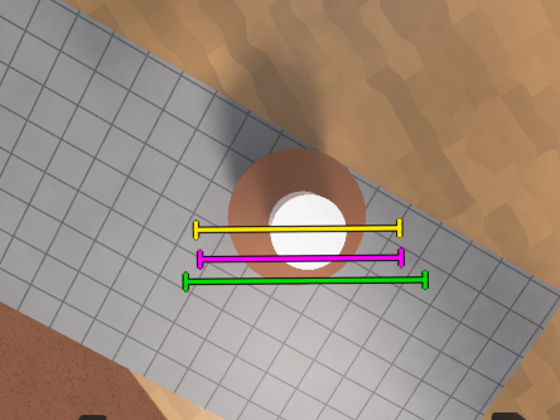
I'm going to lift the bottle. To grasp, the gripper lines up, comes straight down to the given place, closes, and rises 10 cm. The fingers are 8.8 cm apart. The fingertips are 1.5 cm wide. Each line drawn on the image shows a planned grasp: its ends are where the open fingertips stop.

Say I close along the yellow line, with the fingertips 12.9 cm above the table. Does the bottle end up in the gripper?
Yes
